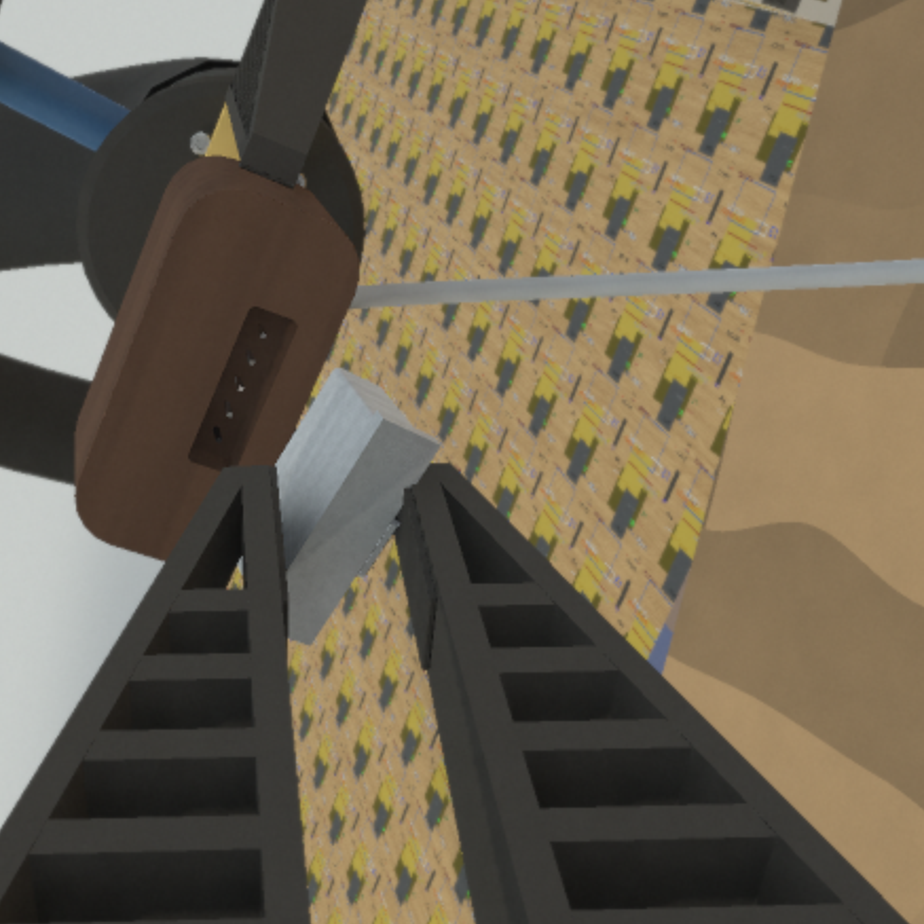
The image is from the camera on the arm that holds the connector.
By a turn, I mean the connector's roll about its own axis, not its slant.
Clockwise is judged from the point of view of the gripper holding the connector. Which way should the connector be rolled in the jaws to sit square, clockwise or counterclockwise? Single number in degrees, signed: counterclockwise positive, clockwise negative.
31

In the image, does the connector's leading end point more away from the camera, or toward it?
away

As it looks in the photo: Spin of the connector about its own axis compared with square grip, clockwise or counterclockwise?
clockwise
